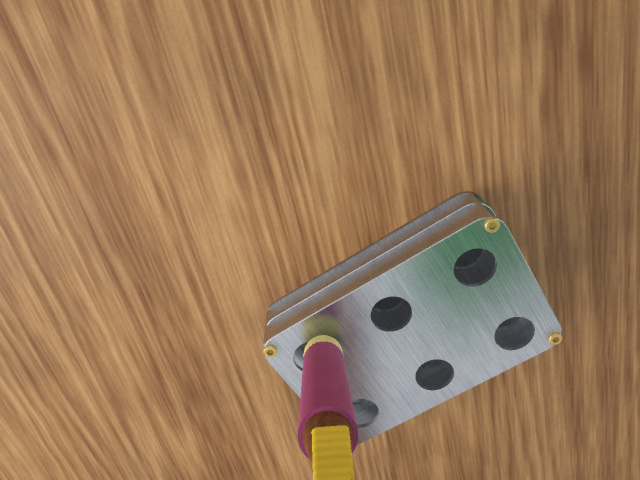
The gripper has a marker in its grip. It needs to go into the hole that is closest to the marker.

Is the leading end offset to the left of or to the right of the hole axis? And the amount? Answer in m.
right, 0.0049 m

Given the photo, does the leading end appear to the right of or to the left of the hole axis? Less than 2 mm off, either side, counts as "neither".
right

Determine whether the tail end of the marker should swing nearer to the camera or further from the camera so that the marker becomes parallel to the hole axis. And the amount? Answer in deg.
further, 22°

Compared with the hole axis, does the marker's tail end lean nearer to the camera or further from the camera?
nearer

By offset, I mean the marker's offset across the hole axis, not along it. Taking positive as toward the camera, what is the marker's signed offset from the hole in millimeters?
+4.5 mm

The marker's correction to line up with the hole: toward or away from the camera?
Away
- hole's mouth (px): (313, 357)
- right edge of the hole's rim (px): (333, 356)
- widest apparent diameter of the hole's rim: 40 px
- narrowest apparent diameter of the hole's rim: 32 px
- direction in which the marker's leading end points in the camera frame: [-0.02, -0.06, 1.00]
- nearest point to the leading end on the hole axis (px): (313, 361)
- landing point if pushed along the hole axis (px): (322, 349)
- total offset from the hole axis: 0.0066 m
